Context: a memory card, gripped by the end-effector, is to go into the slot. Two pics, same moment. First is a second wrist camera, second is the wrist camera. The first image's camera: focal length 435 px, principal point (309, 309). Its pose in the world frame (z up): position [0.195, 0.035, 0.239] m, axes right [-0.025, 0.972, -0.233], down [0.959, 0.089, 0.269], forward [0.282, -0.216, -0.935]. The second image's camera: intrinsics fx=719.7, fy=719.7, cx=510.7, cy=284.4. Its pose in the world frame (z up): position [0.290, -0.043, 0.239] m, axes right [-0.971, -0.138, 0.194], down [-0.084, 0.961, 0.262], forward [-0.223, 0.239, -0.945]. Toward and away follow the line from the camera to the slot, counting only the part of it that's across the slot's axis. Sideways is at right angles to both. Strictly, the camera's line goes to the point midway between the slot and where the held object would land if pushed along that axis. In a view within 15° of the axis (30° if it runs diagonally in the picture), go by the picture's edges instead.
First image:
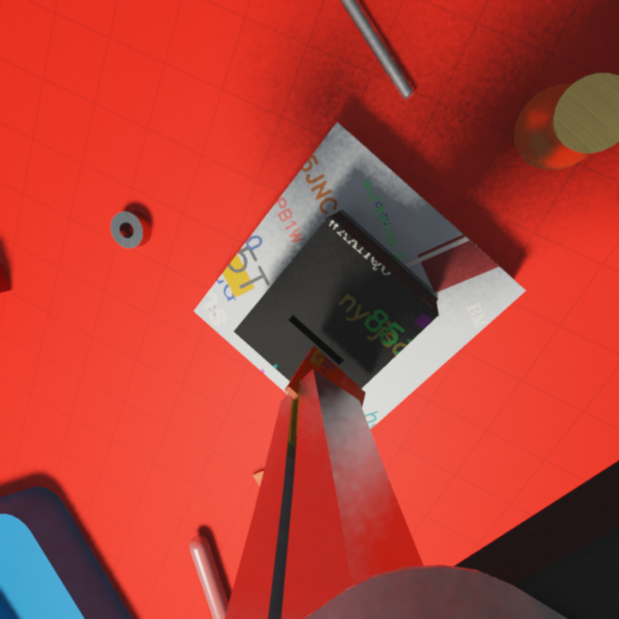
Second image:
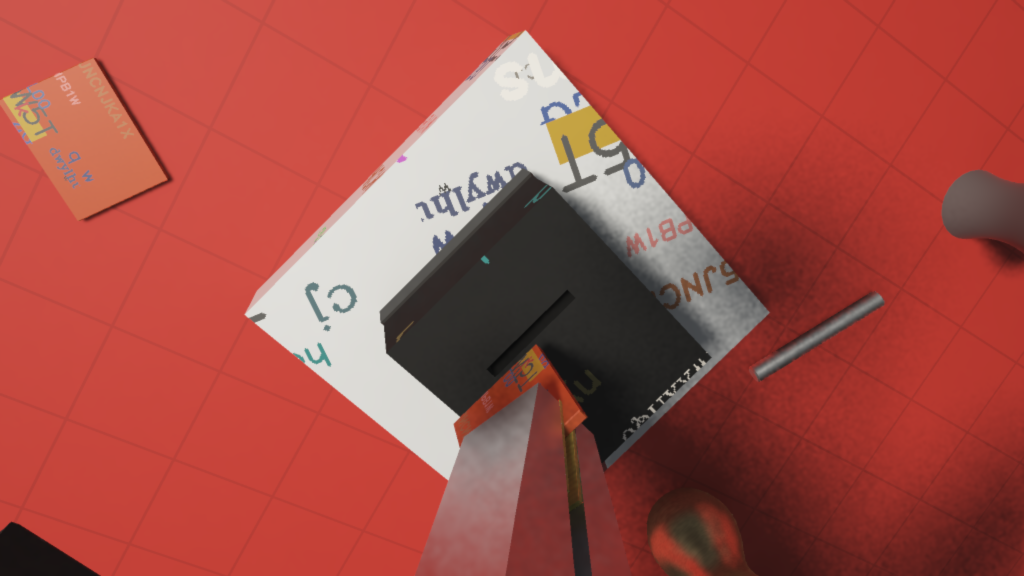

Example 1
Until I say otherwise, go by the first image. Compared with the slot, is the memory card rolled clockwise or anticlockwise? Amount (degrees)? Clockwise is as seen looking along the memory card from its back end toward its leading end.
Clockwise, 1°
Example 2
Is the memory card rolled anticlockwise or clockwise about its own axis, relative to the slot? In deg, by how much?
Clockwise, 1°
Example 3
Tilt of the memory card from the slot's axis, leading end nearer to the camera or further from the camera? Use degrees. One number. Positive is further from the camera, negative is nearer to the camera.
0
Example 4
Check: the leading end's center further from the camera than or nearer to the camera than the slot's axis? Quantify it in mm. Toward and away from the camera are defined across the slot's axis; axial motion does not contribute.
Further, 2.9 mm
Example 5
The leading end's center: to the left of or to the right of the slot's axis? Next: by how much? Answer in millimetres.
Right, 11.9 mm
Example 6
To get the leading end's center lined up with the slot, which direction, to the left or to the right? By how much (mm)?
Left, 11.9 mm
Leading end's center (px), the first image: (338, 370)
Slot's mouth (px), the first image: (316, 340)
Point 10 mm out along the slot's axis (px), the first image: (309, 350)
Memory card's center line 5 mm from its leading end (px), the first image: (335, 376)
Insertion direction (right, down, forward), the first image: [0.23, -0.27, 0.93]
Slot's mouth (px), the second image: (531, 333)
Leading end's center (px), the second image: (497, 386)
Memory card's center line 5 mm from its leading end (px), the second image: (502, 396)
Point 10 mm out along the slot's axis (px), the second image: (541, 349)
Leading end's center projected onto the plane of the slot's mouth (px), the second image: (491, 373)
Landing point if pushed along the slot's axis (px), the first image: (341, 362)
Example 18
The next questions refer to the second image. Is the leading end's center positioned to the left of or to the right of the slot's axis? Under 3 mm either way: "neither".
Left
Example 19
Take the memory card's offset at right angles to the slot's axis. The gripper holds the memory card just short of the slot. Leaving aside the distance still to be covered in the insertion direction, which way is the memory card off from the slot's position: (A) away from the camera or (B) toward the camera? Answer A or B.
A
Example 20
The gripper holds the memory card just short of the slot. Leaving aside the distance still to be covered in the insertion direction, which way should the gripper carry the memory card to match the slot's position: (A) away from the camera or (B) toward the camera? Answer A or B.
B
